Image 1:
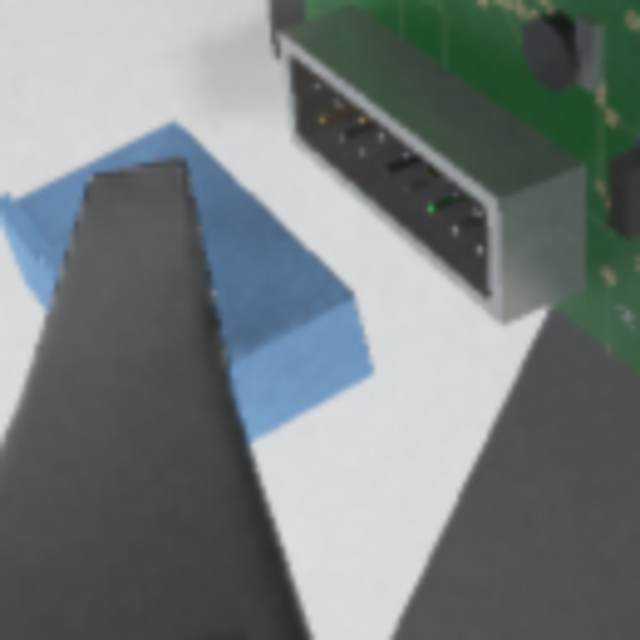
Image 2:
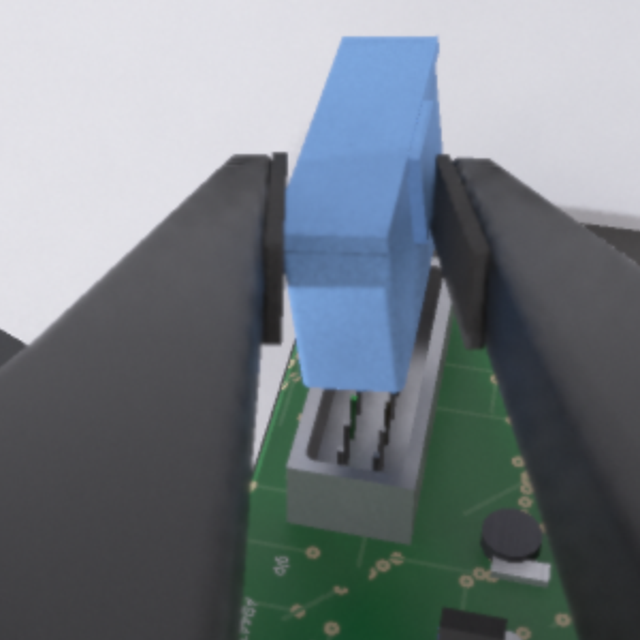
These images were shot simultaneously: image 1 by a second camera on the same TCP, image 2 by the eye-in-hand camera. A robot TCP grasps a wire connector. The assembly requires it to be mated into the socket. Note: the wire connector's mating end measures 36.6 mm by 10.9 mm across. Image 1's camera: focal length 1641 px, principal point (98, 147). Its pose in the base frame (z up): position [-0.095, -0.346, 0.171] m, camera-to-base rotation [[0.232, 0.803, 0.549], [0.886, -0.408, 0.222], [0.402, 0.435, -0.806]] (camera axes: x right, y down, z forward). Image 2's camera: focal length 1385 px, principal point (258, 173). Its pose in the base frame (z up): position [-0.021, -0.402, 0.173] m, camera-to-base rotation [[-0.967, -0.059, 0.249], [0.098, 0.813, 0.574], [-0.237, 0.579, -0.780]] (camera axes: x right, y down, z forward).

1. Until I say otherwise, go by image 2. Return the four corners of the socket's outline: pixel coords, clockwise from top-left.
(361, 255), (445, 267), (402, 476), (303, 459)
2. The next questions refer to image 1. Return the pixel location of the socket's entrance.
(381, 168)
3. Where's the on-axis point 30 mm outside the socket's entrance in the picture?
(117, 273)
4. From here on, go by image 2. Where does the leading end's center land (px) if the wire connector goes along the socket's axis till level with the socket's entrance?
(375, 376)
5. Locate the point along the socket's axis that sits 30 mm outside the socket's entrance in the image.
(389, 157)
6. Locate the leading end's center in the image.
(380, 280)
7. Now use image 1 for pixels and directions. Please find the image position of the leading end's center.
(267, 237)
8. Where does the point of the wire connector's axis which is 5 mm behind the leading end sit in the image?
(223, 260)
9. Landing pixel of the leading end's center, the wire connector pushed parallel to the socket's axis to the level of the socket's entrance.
(401, 183)
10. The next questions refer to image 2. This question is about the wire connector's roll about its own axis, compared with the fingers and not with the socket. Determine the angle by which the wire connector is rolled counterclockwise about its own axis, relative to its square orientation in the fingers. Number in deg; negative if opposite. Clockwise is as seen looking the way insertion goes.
-12
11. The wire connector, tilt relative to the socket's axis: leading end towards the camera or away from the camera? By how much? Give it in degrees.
1 degree towards
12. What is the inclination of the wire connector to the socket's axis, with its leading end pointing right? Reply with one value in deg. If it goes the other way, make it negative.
7
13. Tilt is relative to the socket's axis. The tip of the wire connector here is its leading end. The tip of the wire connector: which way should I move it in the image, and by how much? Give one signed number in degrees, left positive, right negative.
7°
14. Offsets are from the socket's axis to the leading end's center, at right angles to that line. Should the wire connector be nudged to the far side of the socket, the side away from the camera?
Yes
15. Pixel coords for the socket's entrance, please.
(380, 355)
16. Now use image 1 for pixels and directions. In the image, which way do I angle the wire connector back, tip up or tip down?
Tip down
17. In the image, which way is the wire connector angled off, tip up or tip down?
Tip up
